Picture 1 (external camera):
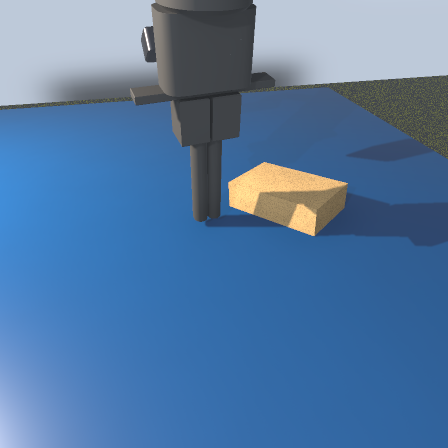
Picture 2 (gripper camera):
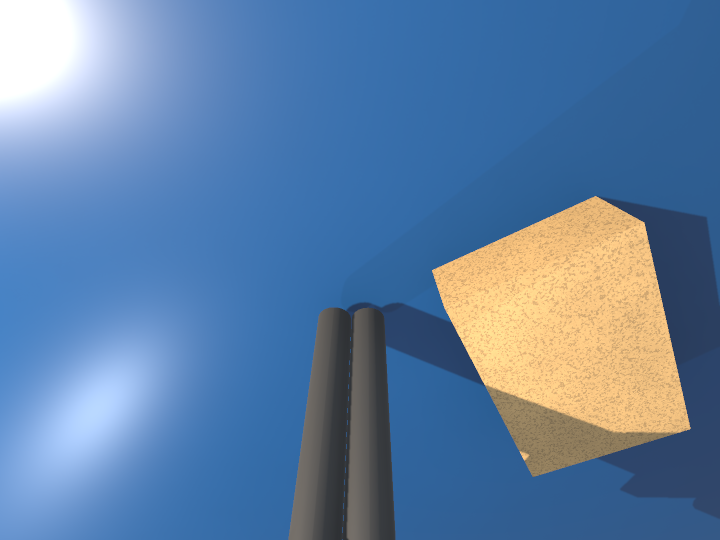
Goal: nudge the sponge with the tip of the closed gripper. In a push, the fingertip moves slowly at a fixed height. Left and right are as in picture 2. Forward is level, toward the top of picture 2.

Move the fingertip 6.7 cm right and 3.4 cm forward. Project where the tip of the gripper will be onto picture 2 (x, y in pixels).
[533, 243]

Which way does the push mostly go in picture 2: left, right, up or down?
right

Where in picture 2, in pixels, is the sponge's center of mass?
[561, 349]

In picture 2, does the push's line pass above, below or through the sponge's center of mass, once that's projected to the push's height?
Above it

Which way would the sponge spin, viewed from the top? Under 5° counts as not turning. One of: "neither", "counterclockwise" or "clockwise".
clockwise
